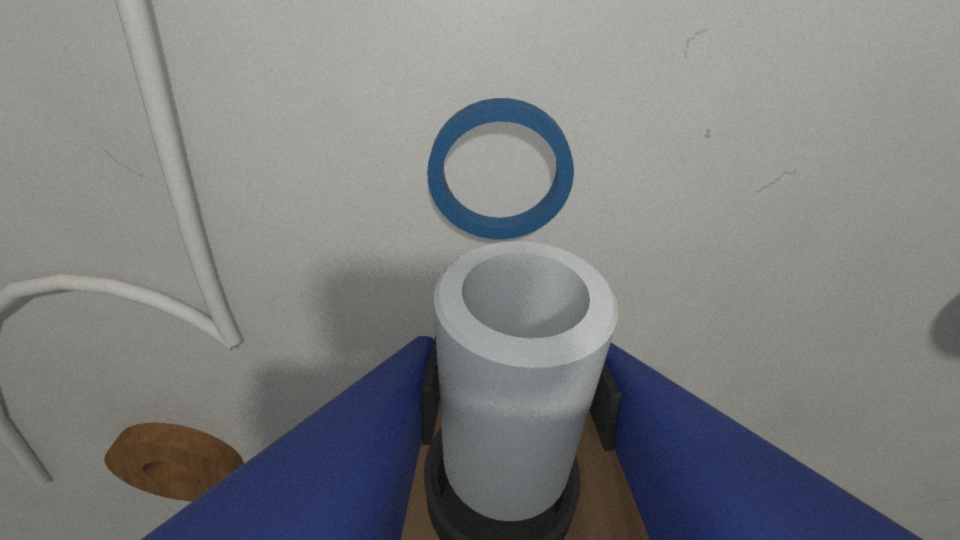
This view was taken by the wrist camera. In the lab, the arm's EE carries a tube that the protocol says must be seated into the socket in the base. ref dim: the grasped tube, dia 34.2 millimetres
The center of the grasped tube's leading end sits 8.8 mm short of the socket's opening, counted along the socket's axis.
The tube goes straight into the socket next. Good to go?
Yes. It's lined up and straight, so guide it straight in.
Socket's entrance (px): (502, 467)
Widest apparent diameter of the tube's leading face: 128 px
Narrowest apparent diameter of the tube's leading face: 119 px
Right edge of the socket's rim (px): (566, 477)
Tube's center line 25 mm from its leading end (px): (512, 399)
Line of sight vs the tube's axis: 28.5 deg
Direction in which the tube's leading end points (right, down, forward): [-0.02, 0.78, 0.63]
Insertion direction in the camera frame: [-0.02, 0.78, 0.63]
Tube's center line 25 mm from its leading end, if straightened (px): (512, 399)
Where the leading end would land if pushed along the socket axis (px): (504, 469)
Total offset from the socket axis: 0.9 mm
